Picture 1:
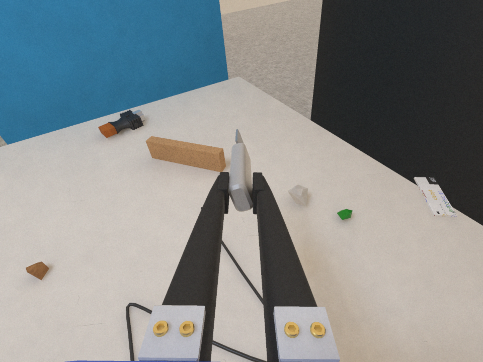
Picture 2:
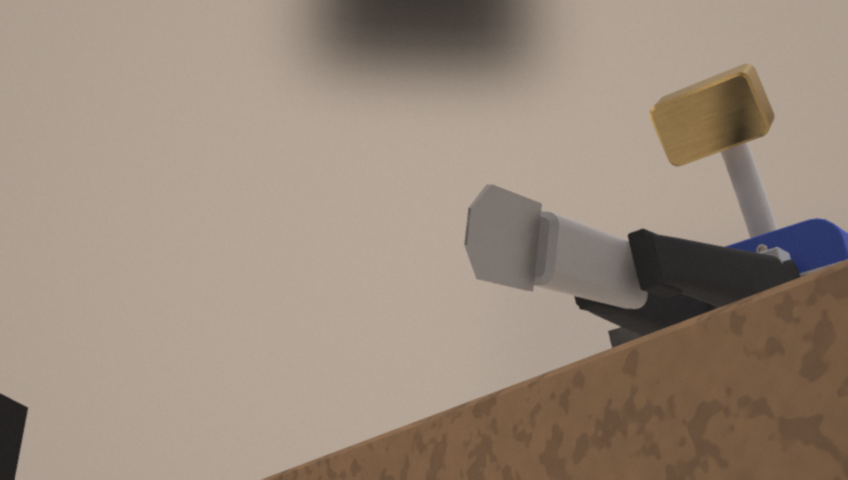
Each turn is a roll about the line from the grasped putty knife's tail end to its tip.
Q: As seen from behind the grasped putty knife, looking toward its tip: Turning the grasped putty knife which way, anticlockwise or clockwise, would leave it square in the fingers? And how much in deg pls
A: 20° clockwise
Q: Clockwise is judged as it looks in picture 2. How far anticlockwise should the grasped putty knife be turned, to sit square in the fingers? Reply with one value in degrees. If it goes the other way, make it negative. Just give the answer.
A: 20
